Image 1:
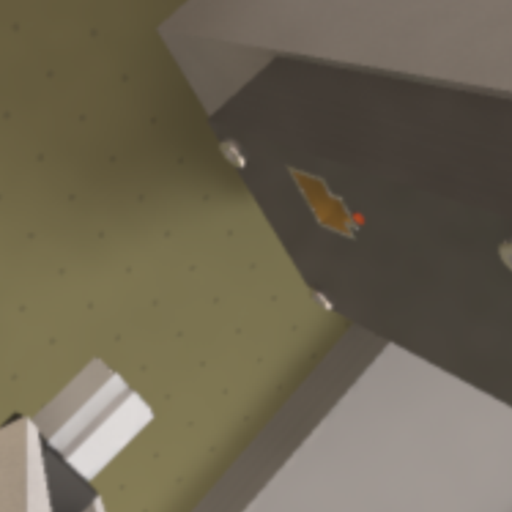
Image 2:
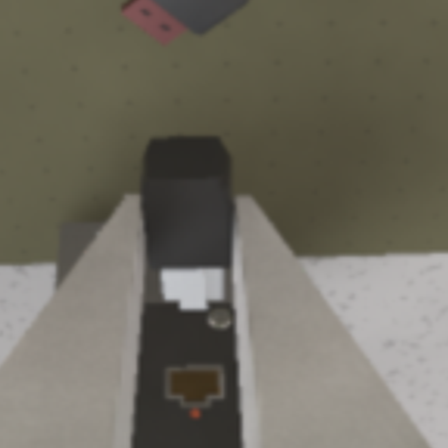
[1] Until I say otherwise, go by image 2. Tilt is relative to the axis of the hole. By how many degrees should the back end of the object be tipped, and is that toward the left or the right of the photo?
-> 2°, toward the right.

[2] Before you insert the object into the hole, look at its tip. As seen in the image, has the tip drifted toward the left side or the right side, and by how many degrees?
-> The right side, 2 degrees

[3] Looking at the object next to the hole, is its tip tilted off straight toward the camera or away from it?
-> Its tip is tilted off away from the camera.

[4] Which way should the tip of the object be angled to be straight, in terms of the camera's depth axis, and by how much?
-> Toward the camera, 2°

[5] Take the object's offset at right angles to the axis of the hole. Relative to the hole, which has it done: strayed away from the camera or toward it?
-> toward
